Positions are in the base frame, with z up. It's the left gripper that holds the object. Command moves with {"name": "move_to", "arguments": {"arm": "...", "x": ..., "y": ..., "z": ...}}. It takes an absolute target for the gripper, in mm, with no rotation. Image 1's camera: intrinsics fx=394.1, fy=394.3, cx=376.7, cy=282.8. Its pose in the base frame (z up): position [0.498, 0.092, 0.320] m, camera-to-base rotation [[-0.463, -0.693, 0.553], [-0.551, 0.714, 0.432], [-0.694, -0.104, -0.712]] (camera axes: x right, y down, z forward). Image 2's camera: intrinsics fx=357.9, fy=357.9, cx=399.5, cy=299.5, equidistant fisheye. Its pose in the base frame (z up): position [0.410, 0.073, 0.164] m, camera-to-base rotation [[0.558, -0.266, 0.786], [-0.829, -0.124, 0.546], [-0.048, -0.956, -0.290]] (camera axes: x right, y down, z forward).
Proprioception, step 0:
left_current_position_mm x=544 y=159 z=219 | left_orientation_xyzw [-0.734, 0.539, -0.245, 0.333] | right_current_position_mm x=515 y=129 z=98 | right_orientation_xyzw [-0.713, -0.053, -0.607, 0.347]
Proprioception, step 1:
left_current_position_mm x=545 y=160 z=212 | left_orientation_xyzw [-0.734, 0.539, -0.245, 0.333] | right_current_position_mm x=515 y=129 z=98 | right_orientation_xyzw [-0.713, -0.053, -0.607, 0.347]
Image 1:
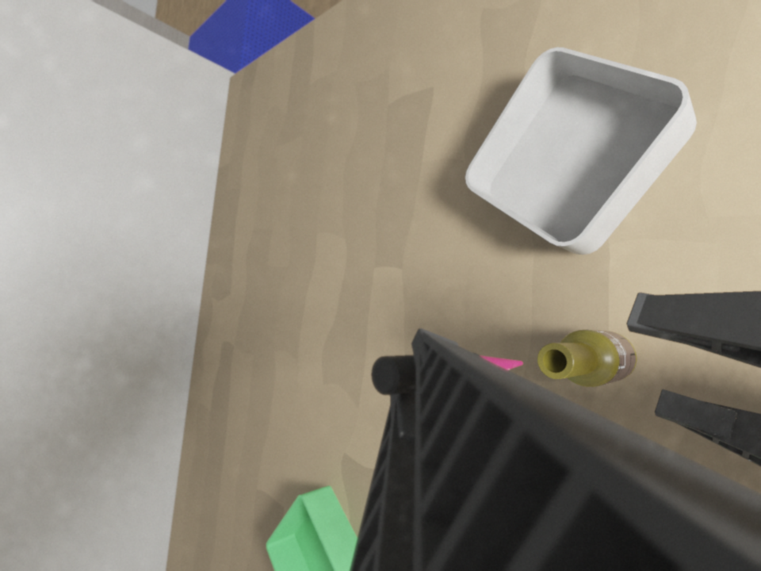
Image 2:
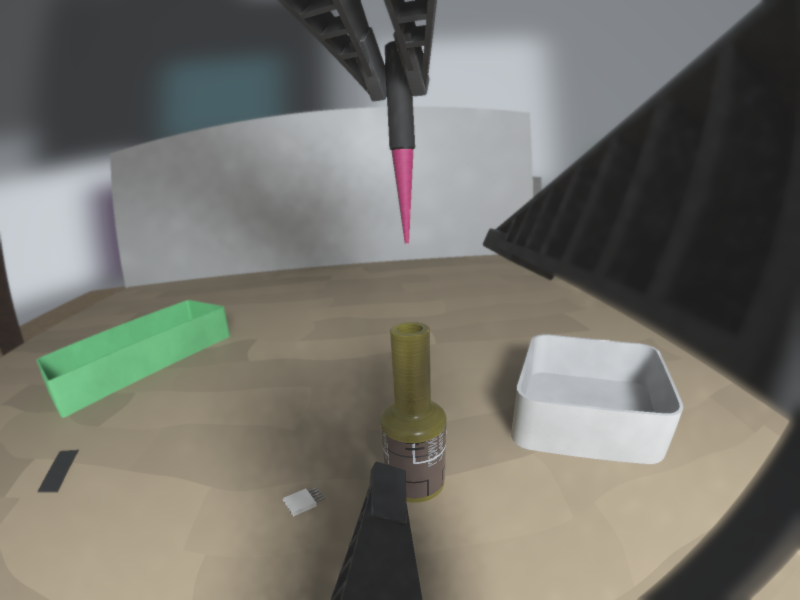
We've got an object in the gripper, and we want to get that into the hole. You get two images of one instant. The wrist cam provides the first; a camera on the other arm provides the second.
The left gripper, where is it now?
x=545 y=160 z=212
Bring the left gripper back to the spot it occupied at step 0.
{"name": "move_to", "arguments": {"arm": "left", "x": 544, "y": 159, "z": 219}}
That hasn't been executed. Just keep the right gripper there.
{"name": "move_to", "arguments": {"arm": "right", "x": 515, "y": 129, "z": 98}}
